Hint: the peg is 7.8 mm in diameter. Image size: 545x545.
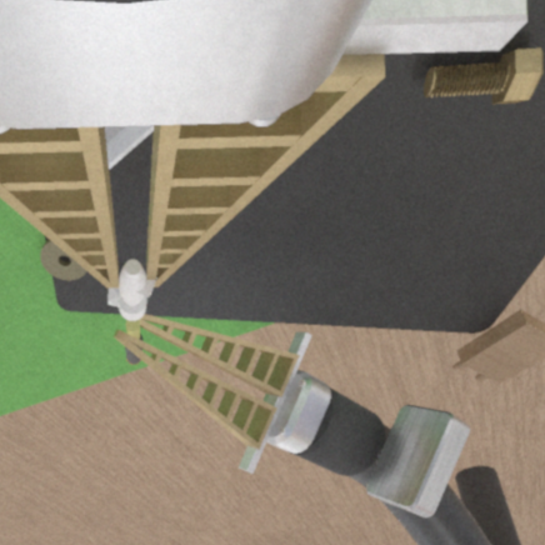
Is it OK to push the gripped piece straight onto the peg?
Yes. It's lined up and straight, so slide it straight on.
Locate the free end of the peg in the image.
(133, 324)
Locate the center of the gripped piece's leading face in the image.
(132, 307)
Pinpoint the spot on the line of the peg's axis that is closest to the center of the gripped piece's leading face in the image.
(132, 307)
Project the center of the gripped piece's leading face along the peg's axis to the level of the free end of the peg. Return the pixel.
(133, 324)
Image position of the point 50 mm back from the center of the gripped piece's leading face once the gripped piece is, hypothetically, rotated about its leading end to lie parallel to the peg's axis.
(131, 278)
